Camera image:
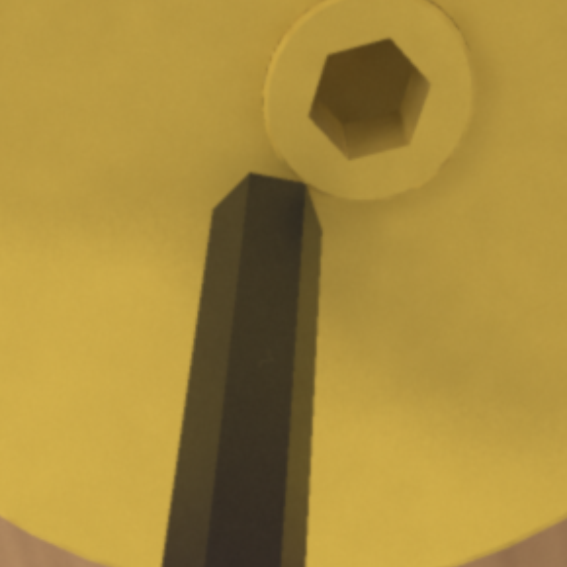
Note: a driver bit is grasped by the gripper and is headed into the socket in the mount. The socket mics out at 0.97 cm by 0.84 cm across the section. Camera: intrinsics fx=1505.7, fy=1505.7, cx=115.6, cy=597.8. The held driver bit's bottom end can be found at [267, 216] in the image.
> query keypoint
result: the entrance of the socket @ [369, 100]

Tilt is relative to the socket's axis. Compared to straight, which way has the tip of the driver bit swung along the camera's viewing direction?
Toward the camera
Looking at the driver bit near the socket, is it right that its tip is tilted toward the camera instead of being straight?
Yes
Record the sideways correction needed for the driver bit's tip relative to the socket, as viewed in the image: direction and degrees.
Left, 5°
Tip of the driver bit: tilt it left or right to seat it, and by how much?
Left by 5°
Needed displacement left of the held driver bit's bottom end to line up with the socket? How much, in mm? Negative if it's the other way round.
-8.9
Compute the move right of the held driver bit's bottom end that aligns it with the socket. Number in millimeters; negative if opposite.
8.9
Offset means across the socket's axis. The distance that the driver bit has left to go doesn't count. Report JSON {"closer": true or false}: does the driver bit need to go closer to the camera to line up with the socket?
{"closer": true}
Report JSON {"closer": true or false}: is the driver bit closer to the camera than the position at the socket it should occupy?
{"closer": false}
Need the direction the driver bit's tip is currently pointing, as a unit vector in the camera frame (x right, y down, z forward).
[0.12, -0.72, 0.69]
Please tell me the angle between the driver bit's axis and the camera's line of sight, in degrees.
32 deg
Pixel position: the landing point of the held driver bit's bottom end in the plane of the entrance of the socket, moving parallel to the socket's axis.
[267, 212]
